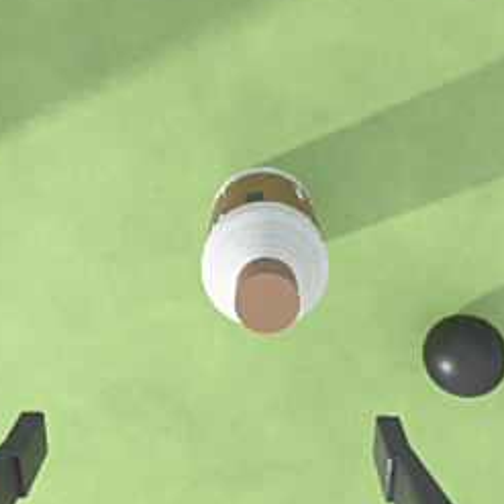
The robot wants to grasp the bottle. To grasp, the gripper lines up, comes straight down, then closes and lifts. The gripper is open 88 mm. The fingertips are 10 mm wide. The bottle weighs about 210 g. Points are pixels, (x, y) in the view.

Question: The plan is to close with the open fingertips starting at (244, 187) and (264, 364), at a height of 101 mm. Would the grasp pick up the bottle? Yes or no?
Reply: Yes
